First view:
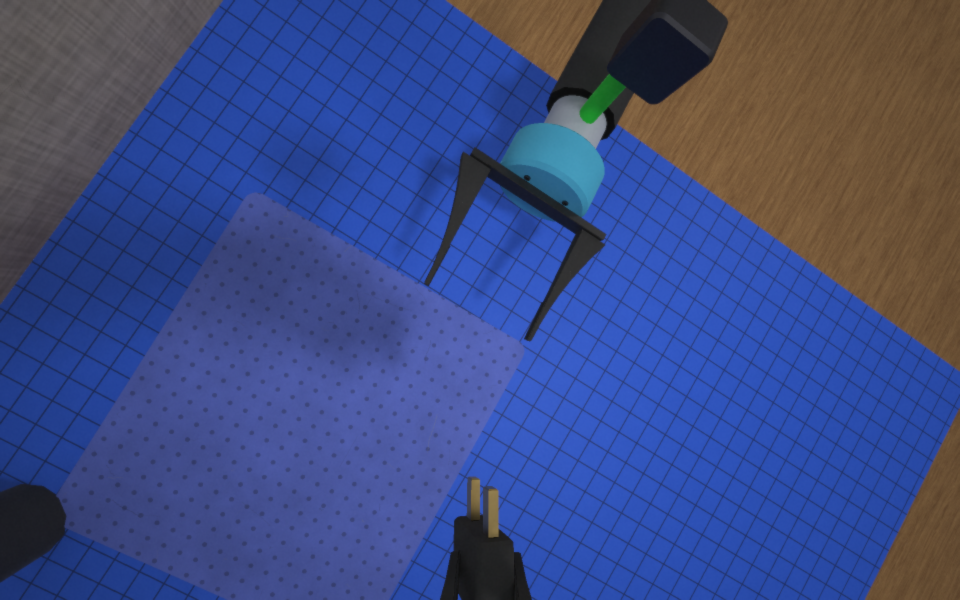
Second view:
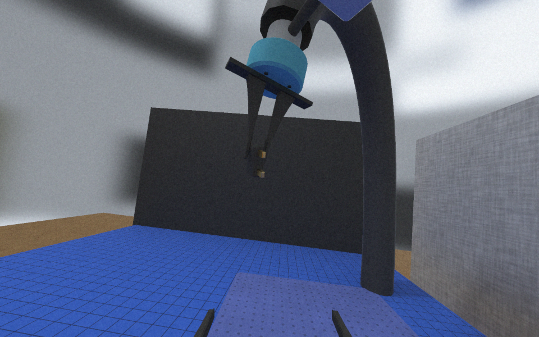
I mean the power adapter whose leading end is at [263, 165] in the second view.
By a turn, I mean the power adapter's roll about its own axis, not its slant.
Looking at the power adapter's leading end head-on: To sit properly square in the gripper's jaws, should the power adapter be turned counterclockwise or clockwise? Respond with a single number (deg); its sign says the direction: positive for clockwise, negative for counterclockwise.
19

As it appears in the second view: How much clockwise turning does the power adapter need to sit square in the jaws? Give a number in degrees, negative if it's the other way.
19

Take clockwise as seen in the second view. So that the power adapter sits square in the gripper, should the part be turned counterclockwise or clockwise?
clockwise
